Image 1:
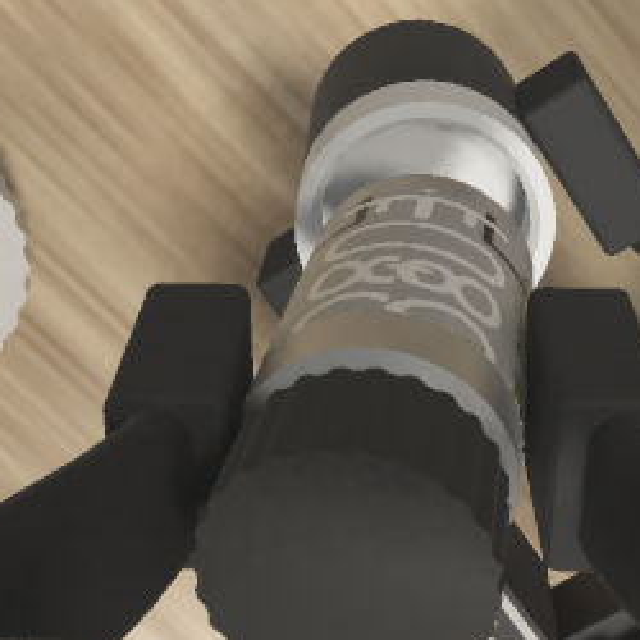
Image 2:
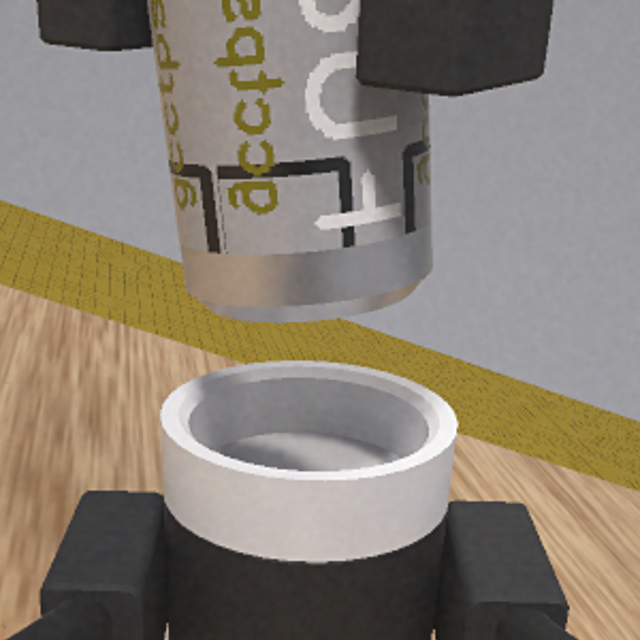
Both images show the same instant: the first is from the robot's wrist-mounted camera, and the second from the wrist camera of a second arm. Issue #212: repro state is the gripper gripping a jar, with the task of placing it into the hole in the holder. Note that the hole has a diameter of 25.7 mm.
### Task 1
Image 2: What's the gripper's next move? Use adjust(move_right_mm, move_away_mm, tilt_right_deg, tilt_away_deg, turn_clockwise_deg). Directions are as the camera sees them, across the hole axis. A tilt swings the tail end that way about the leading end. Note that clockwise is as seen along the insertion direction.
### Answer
adjust(0.4, -0.2, 7, -4, 0)
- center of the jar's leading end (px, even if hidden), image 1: (424, 271)
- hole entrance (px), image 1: (425, 229)
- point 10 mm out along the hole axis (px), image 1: (428, 262)
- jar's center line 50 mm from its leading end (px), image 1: (357, 533)
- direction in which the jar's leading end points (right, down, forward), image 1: [0.11, -0.47, 0.88]
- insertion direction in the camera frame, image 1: [-0.02, -0.46, 0.89]
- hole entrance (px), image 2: (309, 413)
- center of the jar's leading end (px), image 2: (310, 294)
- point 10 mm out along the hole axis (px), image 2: (313, 322)
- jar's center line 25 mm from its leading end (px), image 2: (288, 14)
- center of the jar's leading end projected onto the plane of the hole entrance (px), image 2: (305, 412)
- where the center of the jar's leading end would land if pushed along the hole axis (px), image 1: (421, 229)
